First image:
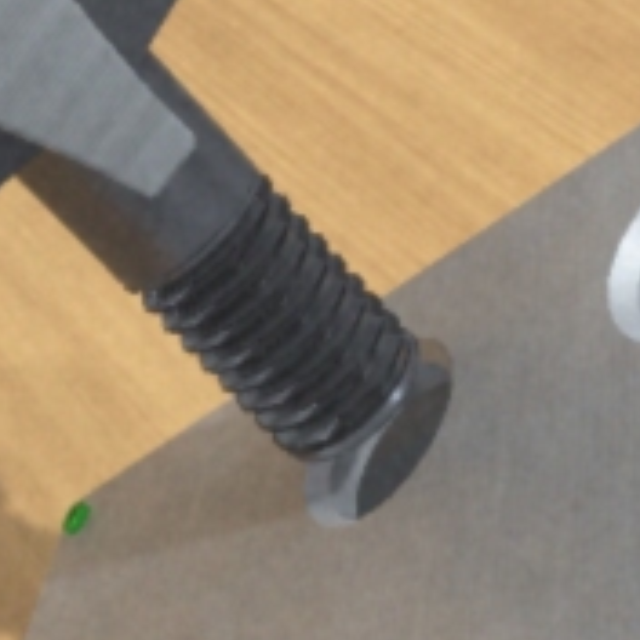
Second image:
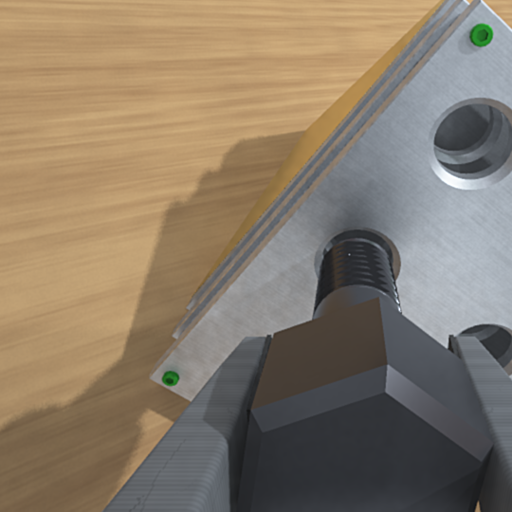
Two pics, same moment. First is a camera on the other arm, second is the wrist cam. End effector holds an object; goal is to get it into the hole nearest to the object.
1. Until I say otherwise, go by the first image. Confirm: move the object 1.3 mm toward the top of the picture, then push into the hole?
Not yet. That move goes the wrong way. Tilt the object's rear end 9.7 degrees toward the bottom of the picture, pivoting on its tip. Shift the object 1.3 mm toward the bottom of the picture. Then slide it straight in.
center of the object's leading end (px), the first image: x=354, y=399
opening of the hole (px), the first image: x=376, y=429
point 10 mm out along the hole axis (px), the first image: x=310, y=382
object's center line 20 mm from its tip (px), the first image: x=240, y=278
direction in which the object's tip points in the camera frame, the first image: [0.65, 0.70, 0.29]
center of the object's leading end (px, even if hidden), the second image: x=356, y=269
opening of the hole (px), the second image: x=357, y=264
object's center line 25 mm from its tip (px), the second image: x=357, y=318
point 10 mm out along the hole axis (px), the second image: x=357, y=286
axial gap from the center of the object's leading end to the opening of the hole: 4.3 mm
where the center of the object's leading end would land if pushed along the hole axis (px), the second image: x=356, y=261
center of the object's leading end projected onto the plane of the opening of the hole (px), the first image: x=382, y=419

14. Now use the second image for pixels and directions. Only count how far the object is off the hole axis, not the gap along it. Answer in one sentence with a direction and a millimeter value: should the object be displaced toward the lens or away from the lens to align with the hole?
It should be displaced 1.3 mm away from the lens.
